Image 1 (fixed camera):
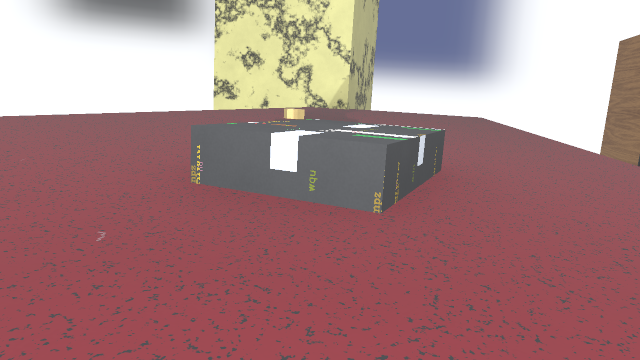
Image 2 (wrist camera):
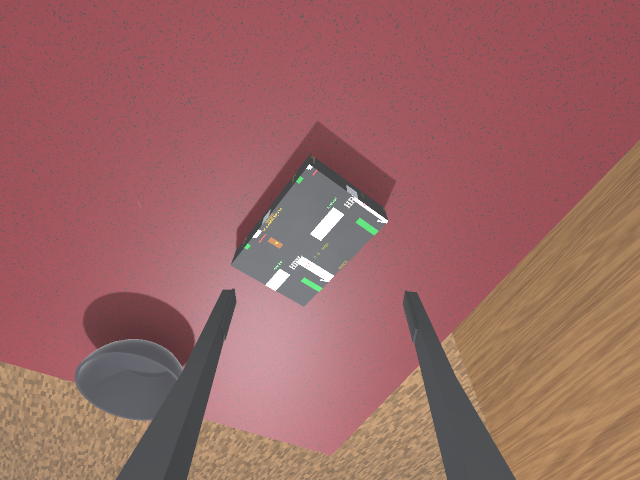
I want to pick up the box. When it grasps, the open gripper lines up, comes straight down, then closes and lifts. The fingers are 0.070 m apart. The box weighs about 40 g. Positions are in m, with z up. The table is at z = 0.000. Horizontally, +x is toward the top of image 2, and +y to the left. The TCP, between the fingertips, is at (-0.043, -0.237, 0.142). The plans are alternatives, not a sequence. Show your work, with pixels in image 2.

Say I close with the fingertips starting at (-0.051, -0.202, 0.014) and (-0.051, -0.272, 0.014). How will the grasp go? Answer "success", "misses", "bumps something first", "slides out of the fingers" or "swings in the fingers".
Open fingertips: (271, 186) and (368, 187)
Their height above the table: 0.014 m
Way in: clear.
The fingers overlap it by 0.007 m from their tips.
They meet a corner or a slope.
That's too steep for friction to hold.
Answer: slides out of the fingers

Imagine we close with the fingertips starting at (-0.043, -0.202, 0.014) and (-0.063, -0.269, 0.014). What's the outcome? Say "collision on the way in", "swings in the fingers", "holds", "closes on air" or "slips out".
Open fingertips: (270, 176) and (363, 201)
Their height above the table: 0.014 m
Way in: a finger hits the box at (366, 204).
Answer: collision on the way in
